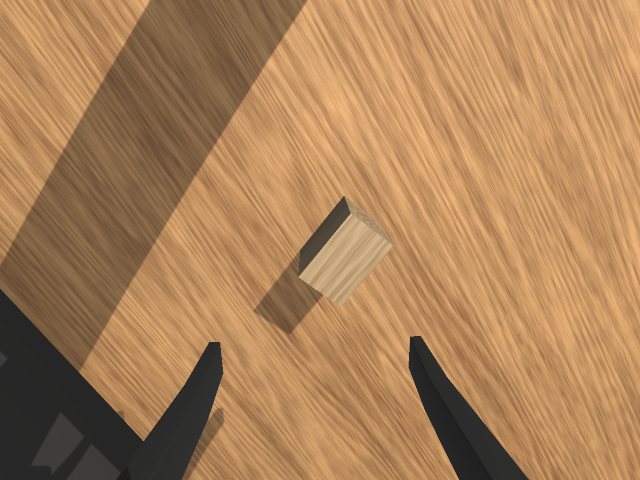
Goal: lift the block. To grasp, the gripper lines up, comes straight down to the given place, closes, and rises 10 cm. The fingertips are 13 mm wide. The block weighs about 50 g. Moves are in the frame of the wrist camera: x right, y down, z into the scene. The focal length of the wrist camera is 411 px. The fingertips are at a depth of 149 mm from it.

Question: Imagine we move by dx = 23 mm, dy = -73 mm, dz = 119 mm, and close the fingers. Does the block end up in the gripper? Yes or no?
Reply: No

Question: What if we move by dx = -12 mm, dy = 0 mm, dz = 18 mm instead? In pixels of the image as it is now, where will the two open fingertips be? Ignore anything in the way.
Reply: [201, 345] and [369, 340]

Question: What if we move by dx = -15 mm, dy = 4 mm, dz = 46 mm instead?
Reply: [213, 338] and [357, 334]
